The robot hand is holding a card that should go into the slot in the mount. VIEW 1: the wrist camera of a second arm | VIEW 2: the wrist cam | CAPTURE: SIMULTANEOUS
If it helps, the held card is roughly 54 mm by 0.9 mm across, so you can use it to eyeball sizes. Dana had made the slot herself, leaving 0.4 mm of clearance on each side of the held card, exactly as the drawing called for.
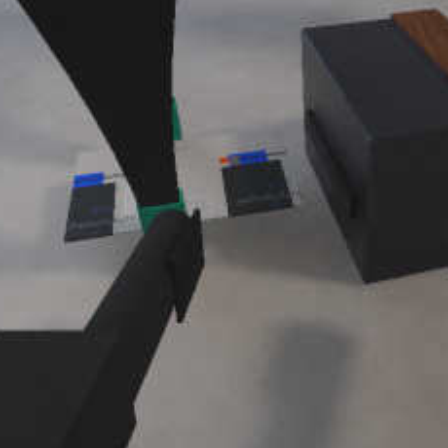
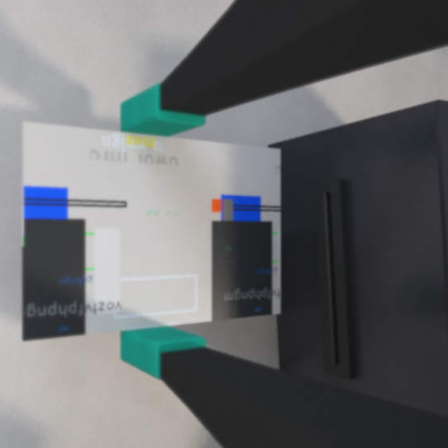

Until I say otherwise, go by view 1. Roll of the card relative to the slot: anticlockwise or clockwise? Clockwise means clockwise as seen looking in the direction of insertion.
Clockwise
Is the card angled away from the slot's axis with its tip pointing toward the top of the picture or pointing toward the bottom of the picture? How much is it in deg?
1 degree down
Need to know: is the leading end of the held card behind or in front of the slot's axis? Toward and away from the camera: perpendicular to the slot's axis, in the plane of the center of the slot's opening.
Behind
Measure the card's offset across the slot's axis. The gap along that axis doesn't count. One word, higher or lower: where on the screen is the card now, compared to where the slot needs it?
higher
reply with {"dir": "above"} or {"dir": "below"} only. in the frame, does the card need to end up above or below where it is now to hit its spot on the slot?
{"dir": "below"}
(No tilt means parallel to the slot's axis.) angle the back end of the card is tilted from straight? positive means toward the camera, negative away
-2°
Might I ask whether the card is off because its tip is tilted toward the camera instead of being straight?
Yes
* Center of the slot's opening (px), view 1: (325,159)
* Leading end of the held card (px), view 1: (290,163)
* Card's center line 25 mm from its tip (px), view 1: (229,171)
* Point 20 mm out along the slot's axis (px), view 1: (275,167)
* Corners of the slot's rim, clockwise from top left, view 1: (308,123), (346,199), (346,203), (309,126)
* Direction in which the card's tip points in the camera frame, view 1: [0.97, -0.14, 0.18]
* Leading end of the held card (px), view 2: (279,231)
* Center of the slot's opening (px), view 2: (331,278)
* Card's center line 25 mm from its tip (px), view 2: (219,231)
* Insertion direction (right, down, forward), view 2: [0.88, -0.04, 0.47]
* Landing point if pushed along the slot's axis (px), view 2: (303,230)
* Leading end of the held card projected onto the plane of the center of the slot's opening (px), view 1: (315,159)
